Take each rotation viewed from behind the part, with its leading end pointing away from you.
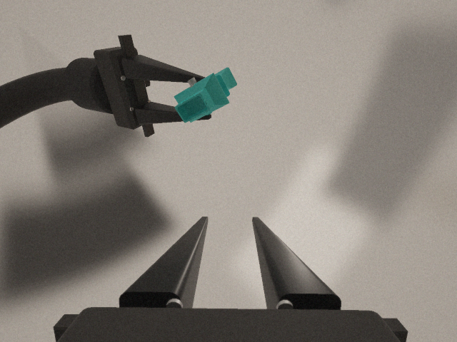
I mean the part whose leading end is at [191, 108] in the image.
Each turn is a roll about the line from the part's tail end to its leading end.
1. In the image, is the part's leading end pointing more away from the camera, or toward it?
toward

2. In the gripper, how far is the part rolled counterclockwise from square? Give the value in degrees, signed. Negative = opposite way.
-28
